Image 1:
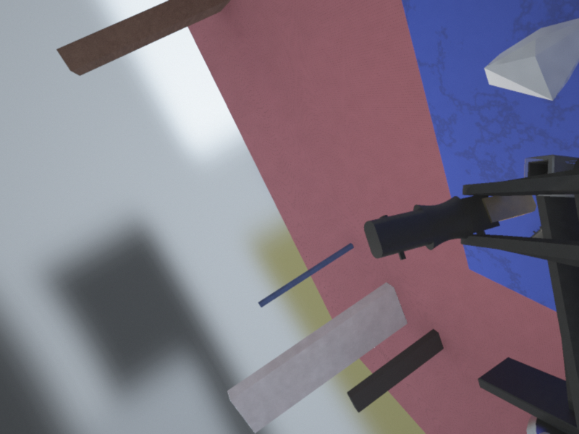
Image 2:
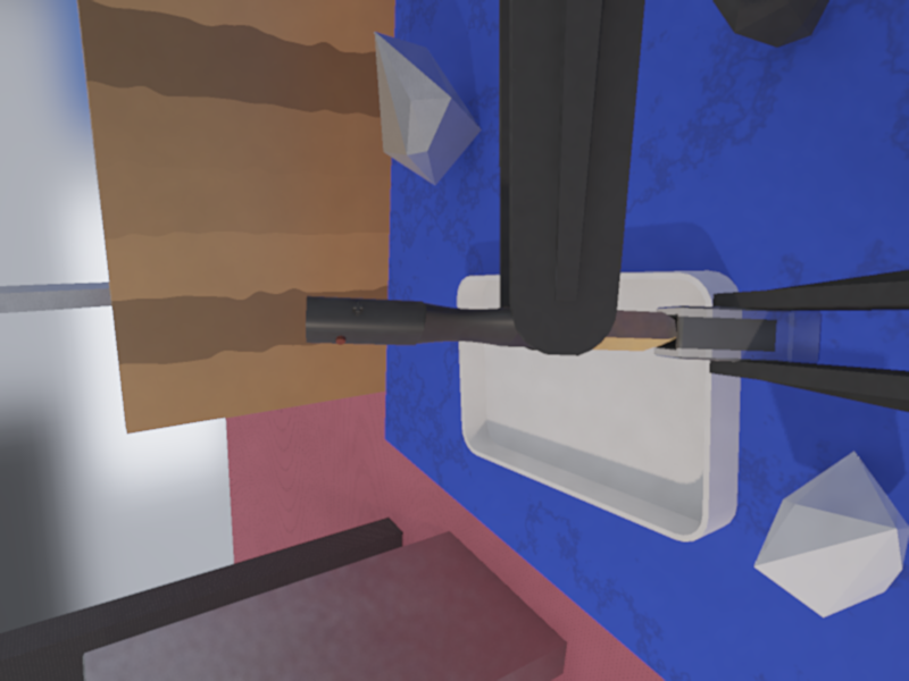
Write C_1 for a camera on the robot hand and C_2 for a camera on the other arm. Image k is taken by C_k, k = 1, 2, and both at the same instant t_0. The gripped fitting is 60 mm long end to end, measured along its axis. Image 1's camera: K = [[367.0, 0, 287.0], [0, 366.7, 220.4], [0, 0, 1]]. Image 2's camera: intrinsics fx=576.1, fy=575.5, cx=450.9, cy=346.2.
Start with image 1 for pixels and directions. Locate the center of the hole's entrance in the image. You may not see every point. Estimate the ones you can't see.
(537, 175)
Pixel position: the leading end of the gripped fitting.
(529, 200)
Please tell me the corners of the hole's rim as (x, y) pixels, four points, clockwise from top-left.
(529, 162), (547, 160), (546, 188), (528, 188)
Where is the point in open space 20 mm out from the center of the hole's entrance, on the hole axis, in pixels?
(492, 171)
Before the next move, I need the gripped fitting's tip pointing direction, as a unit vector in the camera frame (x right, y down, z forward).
[0.91, -0.19, 0.36]
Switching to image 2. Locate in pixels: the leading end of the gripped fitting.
(667, 332)
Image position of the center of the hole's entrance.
(666, 331)
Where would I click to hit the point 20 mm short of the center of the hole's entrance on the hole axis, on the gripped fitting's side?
(558, 328)
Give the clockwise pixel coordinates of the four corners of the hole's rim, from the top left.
(658, 316), (676, 315), (675, 348), (657, 346)
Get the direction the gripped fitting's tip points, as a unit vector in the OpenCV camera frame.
[0.97, 0.03, 0.22]
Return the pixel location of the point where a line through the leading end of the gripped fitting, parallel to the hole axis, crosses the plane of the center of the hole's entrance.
(685, 333)
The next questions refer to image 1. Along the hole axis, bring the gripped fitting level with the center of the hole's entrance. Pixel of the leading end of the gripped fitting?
(536, 200)
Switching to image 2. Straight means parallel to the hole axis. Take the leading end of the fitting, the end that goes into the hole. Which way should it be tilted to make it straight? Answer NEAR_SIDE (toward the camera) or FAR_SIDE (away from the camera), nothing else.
NEAR_SIDE
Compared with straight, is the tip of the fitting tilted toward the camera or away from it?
The tip is tilted 12° away from the camera.
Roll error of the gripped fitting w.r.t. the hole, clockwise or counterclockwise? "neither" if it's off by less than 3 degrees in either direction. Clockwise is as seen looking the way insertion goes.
counterclockwise
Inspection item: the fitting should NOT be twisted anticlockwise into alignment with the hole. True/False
True
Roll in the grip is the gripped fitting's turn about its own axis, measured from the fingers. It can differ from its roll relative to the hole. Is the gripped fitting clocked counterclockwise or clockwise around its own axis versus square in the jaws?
counterclockwise
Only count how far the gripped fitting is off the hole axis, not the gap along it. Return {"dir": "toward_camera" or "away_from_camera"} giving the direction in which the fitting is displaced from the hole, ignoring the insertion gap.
{"dir": "toward_camera"}
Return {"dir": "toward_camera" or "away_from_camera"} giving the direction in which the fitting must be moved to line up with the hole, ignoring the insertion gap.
{"dir": "away_from_camera"}
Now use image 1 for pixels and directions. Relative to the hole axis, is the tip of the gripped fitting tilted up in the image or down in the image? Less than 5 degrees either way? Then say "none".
up
